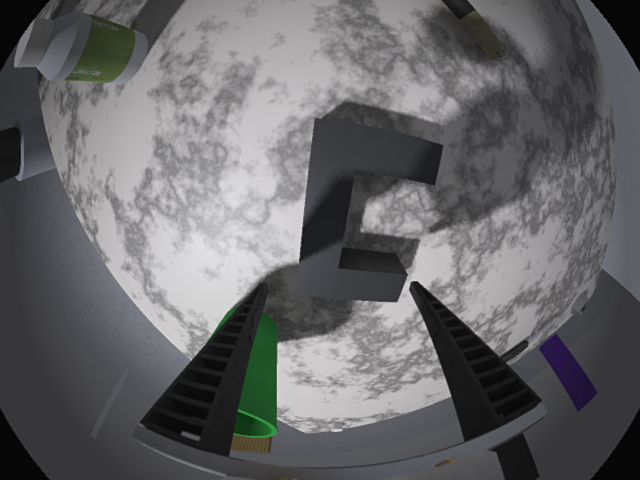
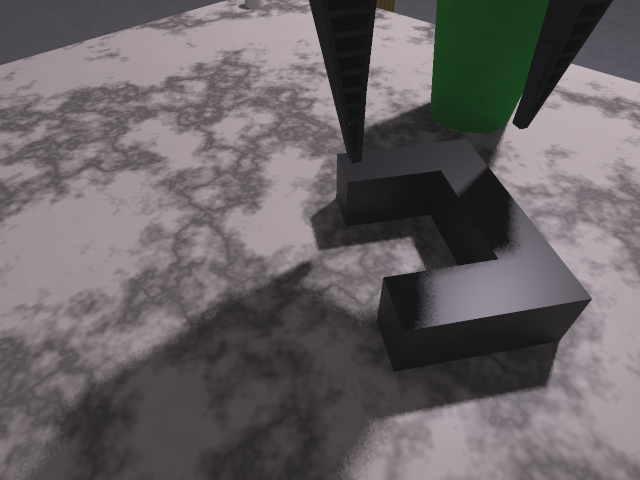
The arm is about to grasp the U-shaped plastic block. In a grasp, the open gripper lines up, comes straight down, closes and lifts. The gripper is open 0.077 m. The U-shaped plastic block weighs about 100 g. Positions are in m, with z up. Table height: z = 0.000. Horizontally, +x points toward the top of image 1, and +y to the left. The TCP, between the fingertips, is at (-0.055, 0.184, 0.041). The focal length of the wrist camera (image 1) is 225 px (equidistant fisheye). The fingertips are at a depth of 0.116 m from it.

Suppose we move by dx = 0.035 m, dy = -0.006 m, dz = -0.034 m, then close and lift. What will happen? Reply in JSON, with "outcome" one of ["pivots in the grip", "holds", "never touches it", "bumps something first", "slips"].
{"outcome": "holds"}

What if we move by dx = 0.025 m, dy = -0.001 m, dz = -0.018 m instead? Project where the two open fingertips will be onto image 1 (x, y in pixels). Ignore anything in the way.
(271, 231) and (408, 231)

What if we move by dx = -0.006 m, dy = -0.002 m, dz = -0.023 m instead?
(280, 272) and (399, 271)
